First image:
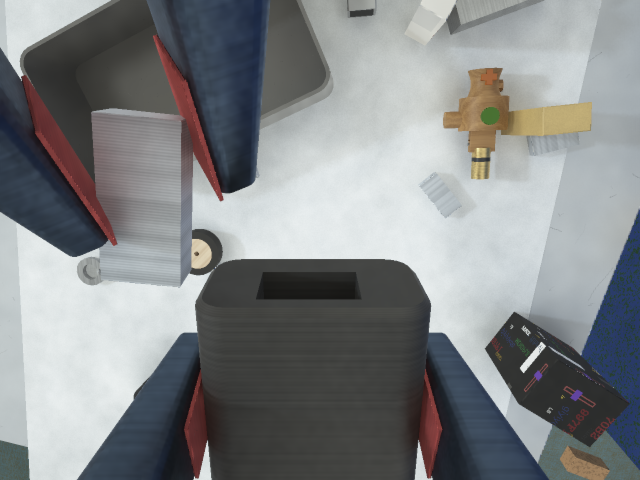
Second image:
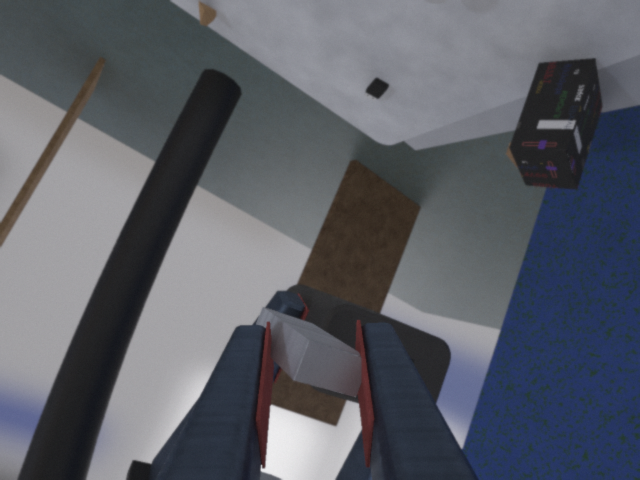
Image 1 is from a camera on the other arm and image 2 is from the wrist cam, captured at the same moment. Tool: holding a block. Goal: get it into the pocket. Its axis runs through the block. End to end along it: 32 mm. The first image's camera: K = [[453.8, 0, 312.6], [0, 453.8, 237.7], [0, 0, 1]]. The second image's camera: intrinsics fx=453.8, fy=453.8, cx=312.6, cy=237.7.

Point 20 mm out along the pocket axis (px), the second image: (414, 395)
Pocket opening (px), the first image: (309, 284)
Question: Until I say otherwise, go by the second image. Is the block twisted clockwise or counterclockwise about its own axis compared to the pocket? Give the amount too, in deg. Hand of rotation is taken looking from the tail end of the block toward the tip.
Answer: 0 degrees
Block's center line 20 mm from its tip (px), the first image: (146, 180)
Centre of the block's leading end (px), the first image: (148, 275)
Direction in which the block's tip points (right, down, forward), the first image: [-0.10, 0.94, 0.33]
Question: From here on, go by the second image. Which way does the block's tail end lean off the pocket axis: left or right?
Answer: Right
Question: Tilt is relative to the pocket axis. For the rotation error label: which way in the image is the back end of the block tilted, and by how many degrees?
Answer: Right, 5°
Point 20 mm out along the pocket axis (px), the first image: (308, 187)
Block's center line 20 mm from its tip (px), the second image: (310, 351)
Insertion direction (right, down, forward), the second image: [-0.31, -0.03, 0.95]
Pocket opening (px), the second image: (379, 371)
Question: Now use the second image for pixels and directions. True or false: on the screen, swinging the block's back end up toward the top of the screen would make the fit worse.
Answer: False
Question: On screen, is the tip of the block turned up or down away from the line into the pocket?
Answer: up
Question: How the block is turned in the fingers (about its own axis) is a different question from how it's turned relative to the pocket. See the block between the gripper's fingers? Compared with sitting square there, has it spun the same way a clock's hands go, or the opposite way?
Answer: It has spun the same way as a clock's hands, by 24°.
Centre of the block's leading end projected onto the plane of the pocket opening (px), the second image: (281, 329)
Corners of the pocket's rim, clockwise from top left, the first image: (262, 271), (355, 271), (361, 299), (255, 299)
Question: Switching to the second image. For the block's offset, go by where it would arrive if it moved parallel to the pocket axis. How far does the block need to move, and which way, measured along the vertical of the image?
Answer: 14.7 mm toward the bottom
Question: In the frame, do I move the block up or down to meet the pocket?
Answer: down
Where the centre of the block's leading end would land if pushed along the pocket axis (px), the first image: (148, 279)
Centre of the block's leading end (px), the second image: (282, 329)
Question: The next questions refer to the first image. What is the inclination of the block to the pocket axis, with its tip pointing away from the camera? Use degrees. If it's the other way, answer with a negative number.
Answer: 2
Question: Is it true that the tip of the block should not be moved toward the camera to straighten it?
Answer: No
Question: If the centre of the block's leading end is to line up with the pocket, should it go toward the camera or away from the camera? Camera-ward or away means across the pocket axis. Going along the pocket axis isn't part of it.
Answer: Toward
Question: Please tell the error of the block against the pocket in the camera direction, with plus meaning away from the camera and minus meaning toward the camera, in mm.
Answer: +9.2 mm
